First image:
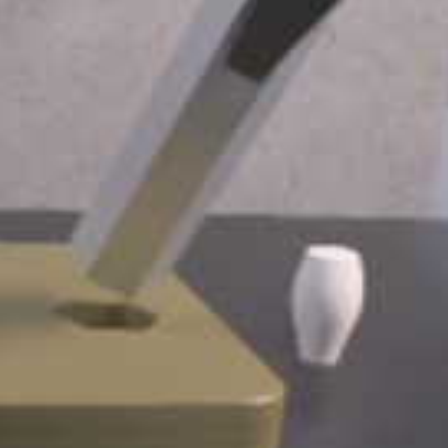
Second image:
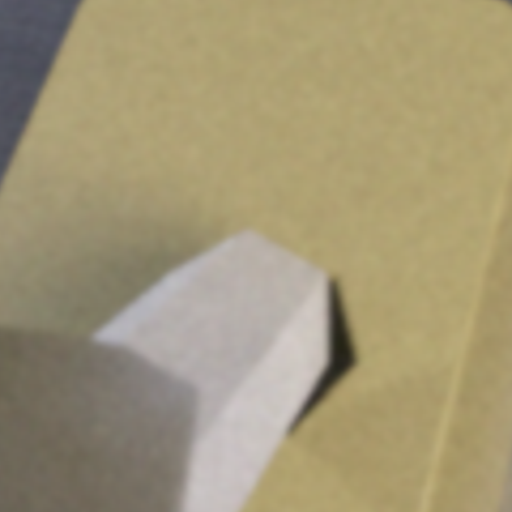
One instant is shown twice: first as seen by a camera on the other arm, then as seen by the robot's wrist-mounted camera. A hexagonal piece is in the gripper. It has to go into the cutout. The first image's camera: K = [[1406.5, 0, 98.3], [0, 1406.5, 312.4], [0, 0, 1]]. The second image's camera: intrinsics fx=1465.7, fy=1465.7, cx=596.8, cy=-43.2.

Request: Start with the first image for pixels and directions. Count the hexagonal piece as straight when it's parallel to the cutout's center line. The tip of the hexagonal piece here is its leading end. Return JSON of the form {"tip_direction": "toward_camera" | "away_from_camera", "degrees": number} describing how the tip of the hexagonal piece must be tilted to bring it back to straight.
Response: {"tip_direction": "toward_camera", "degrees": 28}
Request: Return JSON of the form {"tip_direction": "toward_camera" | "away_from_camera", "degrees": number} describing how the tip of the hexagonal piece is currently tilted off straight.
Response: {"tip_direction": "away_from_camera", "degrees": 28}
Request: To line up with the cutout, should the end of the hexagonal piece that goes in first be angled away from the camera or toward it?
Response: toward
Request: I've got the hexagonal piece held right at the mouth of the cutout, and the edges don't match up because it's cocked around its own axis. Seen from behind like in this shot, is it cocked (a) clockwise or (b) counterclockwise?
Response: a
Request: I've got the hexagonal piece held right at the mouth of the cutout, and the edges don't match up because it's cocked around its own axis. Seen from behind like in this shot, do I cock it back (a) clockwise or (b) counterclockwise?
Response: b
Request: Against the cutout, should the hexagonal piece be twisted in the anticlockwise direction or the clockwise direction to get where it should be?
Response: anticlockwise
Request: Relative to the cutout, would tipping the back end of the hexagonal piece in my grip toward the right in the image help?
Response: No
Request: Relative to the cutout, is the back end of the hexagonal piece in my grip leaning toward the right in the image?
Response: Yes
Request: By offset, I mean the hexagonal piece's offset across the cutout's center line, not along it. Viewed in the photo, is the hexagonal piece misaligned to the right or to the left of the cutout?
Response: Right
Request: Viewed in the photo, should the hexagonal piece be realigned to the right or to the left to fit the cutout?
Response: Left
